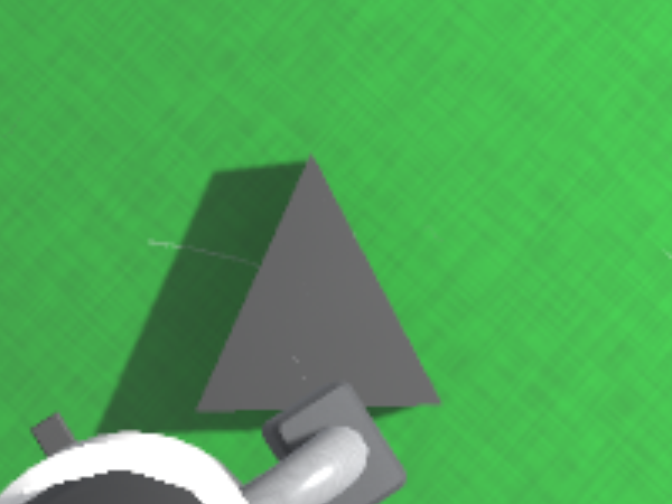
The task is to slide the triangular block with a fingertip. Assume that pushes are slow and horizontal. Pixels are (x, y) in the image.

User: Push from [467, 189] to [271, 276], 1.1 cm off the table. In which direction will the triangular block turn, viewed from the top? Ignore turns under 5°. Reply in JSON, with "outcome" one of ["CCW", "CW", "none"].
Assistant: {"outcome": "CCW"}
